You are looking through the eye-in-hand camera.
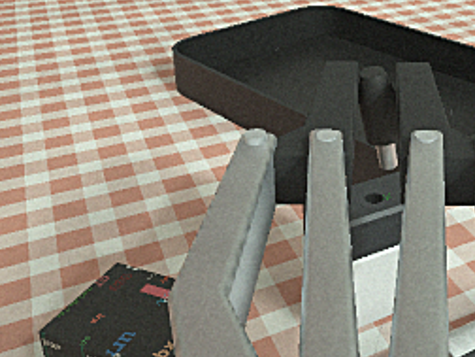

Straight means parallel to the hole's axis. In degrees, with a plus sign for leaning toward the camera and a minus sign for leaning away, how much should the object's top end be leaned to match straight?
-6°
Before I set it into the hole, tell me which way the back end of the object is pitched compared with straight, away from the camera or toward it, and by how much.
Toward the camera by 6°
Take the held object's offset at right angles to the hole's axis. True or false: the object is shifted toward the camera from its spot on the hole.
False
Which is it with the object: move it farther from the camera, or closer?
Move it closer to the camera, 3 mm.
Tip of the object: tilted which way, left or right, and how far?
10° to the right
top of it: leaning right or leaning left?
left
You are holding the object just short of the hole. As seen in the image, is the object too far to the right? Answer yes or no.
Yes
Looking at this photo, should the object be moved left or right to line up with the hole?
It should be moved left.
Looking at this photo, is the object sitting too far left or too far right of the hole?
It's sitting too far right.
